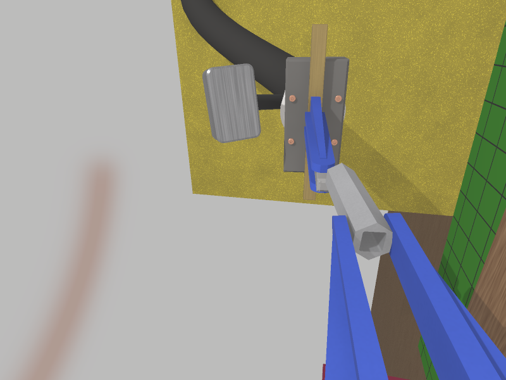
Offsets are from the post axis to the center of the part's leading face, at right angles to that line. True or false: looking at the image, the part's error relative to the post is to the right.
True

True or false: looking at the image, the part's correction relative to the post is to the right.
False

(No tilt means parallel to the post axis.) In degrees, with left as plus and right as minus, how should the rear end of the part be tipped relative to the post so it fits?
+5°

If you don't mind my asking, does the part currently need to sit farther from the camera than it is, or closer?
farther

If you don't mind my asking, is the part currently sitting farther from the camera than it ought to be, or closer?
closer
